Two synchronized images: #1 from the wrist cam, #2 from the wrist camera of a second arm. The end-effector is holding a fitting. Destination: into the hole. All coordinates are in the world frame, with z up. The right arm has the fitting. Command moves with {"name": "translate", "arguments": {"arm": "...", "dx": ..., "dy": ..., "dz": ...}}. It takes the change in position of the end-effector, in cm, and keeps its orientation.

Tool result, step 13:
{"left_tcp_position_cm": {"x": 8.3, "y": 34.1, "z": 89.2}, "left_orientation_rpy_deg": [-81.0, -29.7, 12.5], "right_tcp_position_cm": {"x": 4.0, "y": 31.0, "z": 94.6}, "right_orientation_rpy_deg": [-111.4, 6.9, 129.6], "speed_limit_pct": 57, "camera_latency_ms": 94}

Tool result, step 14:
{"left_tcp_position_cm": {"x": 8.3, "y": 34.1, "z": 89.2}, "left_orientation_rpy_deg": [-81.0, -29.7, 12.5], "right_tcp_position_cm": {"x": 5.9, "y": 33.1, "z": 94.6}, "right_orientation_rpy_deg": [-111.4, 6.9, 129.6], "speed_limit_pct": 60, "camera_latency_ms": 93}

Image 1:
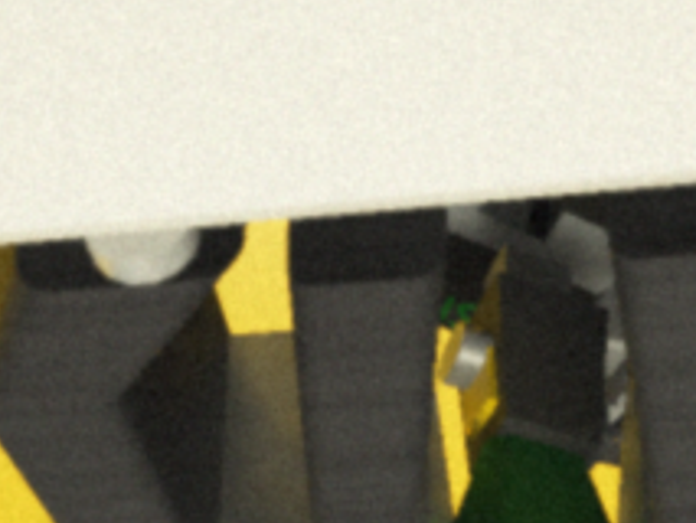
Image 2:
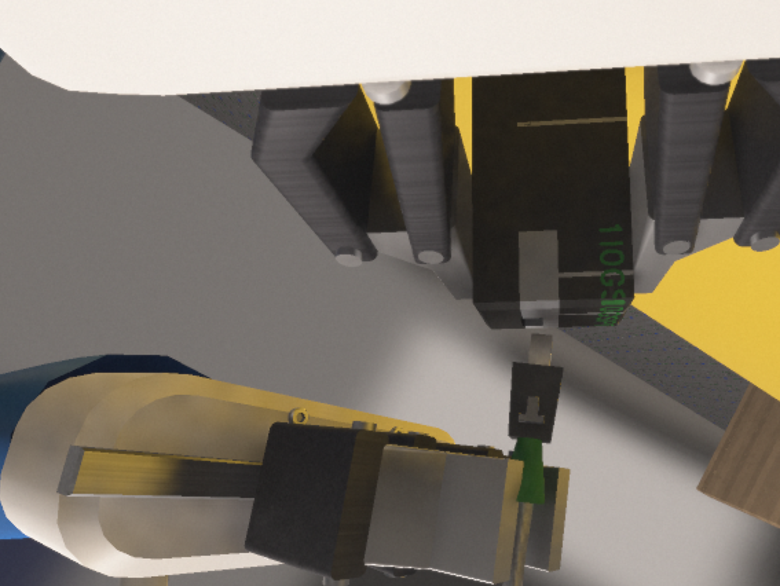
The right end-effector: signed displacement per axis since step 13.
{"x": 1.9, "y": 2.1, "z": 0.0}
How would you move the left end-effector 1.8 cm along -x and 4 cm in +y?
{"name": "translate", "arguments": {"arm": "left", "dx": -1.8, "dy": 4.0, "dz": 0.0}}
